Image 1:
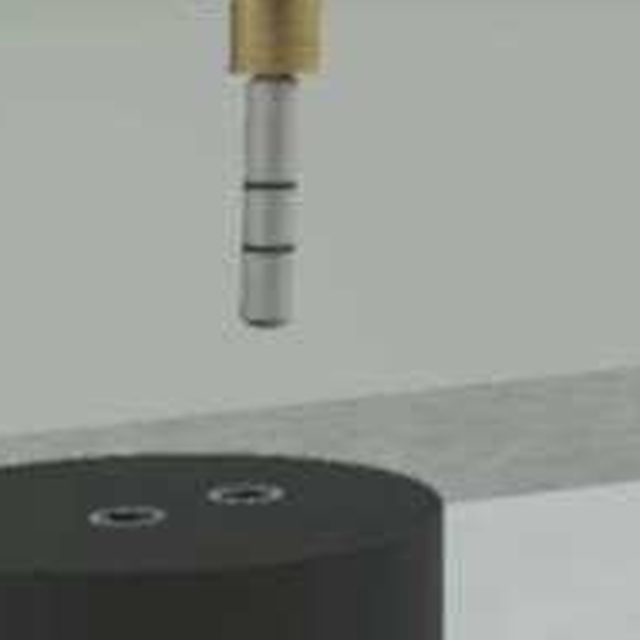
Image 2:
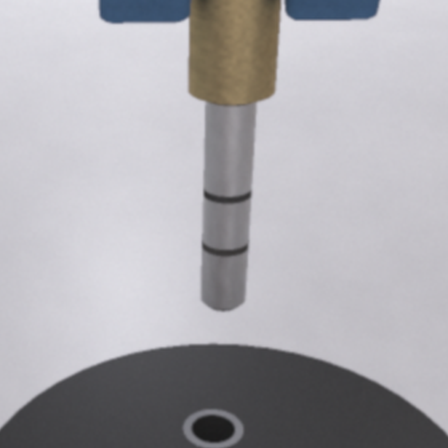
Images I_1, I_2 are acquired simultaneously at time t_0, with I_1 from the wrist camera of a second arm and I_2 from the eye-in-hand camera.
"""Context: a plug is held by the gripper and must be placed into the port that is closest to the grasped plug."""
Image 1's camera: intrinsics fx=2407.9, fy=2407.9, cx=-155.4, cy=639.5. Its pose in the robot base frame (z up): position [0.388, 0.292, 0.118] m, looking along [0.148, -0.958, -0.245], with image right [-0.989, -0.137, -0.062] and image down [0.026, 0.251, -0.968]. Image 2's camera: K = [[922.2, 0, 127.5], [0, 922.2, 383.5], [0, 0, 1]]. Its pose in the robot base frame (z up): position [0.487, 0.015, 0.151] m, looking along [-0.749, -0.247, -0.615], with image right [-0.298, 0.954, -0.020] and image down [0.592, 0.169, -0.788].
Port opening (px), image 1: (245, 494)
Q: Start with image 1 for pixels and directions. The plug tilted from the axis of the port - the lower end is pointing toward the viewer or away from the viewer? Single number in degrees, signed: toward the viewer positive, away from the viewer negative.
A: 1
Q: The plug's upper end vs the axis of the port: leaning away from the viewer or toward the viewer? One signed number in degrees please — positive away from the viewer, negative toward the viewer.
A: 1
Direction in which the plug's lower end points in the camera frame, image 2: [0.02, 0.82, 0.57]
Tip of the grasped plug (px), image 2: (222, 303)
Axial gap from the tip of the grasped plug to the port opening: 20.9 mm
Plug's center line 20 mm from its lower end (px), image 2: (228, 168)
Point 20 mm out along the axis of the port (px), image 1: (242, 334)
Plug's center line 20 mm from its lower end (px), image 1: (270, 159)
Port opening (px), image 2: (213, 428)
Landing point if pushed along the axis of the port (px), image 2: (216, 417)
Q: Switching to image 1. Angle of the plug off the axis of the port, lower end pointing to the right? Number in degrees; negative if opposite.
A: -3
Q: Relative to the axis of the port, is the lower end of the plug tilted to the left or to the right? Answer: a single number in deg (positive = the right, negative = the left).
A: -3
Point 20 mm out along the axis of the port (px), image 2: (218, 319)
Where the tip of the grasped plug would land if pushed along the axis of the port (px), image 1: (268, 493)
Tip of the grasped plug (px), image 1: (265, 326)
